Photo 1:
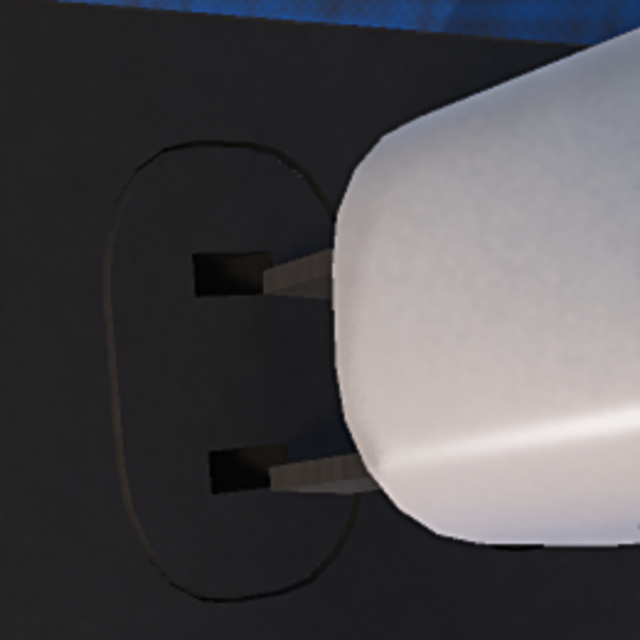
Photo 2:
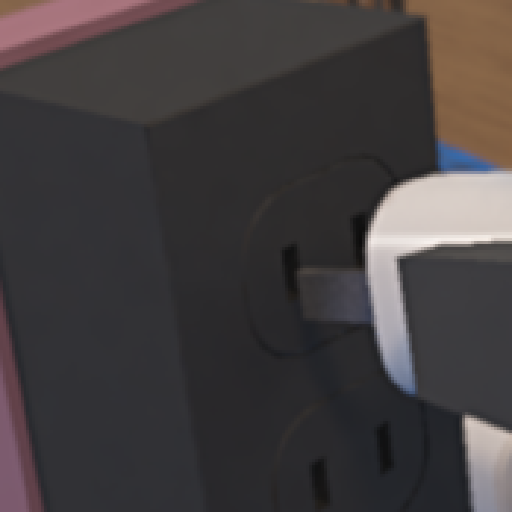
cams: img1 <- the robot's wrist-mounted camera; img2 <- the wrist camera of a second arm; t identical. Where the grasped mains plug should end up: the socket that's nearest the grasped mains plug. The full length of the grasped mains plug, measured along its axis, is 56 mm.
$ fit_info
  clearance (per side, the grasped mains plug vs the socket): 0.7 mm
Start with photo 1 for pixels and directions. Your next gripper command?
Tilt the grasped mains plug's rear end 5° down in the image and 10° away from the camera, pivoting on its tip. Turn it 7° counterclockwise, as seen from its rear end. Move the grasped mains plug 1.3 mm up in the image and 2.7 mm toward the camera. Then push it straight in.
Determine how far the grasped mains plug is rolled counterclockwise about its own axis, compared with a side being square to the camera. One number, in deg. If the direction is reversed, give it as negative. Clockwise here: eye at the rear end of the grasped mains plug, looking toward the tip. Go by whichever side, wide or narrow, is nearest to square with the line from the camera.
-13
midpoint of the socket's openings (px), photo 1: [242, 371]
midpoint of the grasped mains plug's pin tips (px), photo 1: [302, 383]
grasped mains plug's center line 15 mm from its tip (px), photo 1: [498, 339]
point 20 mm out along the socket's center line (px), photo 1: [549, 331]
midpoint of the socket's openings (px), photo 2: [327, 256]
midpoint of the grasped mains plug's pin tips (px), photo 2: [335, 282]
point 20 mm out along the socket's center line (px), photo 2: [440, 287]
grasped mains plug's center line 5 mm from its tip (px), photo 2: [363, 283]
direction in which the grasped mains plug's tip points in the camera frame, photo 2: [-0.70, -0.01, 0.72]
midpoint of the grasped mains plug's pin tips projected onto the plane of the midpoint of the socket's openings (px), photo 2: [323, 279]
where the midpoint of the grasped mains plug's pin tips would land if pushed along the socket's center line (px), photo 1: [272, 387]
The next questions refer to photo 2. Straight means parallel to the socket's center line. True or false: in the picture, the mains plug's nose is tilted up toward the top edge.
False
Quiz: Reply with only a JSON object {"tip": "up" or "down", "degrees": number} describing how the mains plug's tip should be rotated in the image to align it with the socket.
{"tip": "up", "degrees": 11}
